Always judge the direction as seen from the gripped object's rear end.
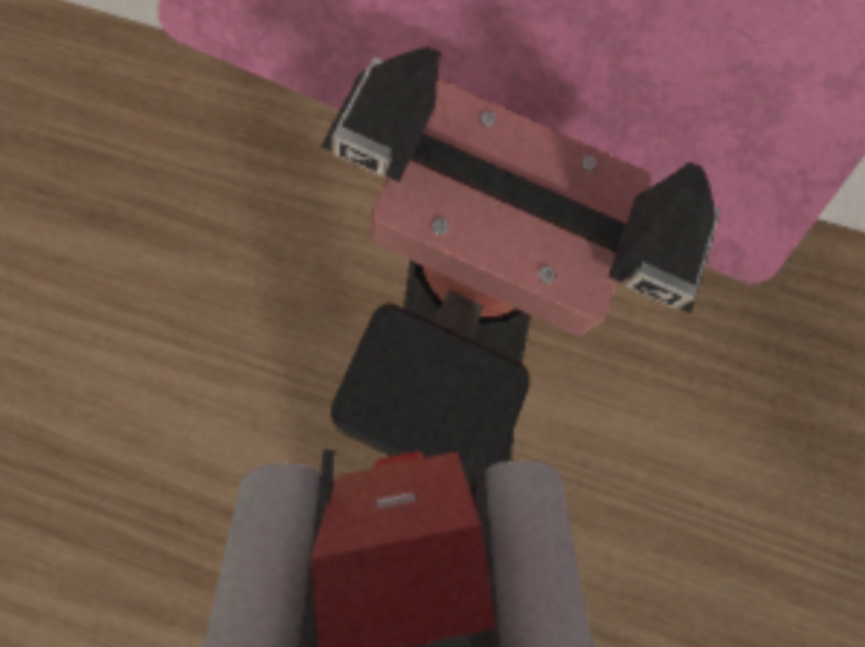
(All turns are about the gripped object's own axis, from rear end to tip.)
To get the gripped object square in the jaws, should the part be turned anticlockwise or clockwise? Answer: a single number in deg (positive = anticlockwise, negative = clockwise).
-9
